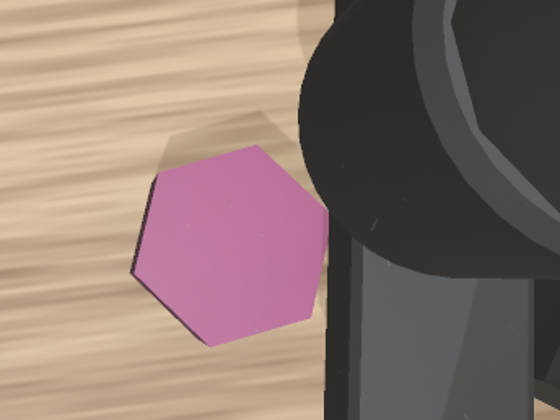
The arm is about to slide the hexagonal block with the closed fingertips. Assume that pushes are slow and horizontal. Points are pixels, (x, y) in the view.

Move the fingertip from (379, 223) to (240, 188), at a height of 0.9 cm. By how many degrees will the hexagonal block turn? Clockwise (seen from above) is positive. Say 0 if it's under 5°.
-21
